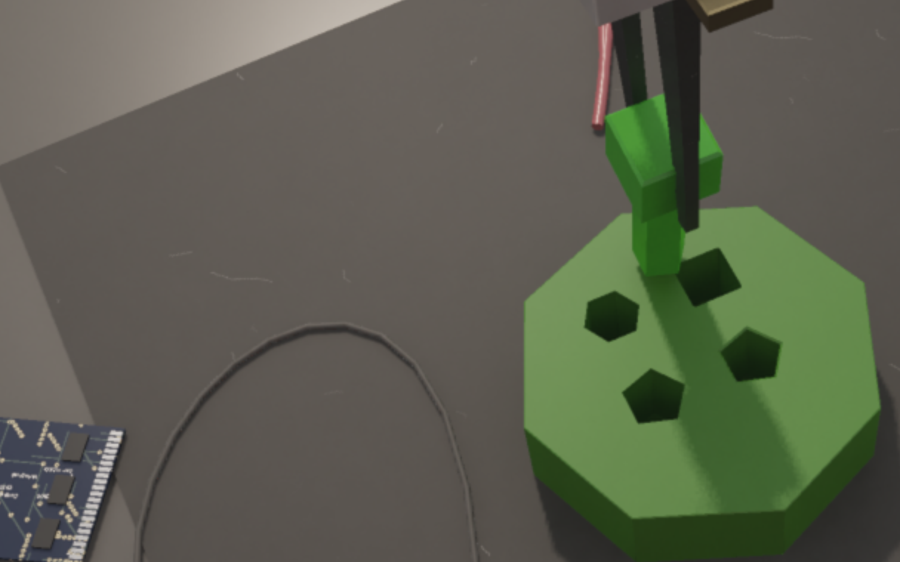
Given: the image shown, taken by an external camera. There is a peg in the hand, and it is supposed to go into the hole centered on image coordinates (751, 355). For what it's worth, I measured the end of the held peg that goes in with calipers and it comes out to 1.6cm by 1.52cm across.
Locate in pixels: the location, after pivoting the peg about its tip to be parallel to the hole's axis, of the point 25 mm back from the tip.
(656, 208)

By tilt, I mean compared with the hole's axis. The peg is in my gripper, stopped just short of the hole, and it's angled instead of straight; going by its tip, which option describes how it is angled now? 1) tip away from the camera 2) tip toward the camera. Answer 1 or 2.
1

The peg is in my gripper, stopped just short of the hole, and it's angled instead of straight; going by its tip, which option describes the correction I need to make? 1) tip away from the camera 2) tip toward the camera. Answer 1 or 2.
2

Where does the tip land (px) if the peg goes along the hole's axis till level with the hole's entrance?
(659, 261)

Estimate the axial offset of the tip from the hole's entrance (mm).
3.1

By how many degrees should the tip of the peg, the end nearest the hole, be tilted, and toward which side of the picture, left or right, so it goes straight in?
3° to the right

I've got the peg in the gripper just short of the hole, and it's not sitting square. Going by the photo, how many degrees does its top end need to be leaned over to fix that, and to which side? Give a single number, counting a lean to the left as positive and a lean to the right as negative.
3°

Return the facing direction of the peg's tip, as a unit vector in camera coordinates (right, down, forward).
[-0.03, 0.48, 0.88]

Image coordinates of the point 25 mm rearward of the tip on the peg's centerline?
(660, 217)

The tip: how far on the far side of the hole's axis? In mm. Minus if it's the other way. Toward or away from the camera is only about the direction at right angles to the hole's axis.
+33.4

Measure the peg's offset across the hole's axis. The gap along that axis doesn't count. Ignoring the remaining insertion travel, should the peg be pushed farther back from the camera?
No.

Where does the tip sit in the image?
(659, 255)
